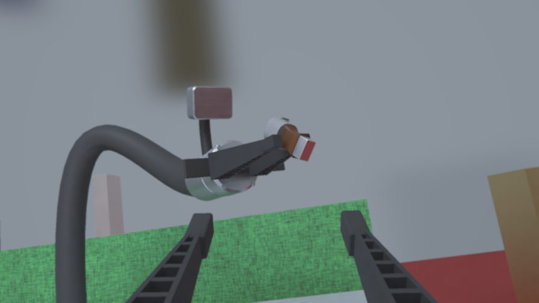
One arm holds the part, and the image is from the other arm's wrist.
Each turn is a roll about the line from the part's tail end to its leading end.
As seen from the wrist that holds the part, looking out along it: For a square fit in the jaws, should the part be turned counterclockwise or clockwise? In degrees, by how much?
Clockwise, 15°
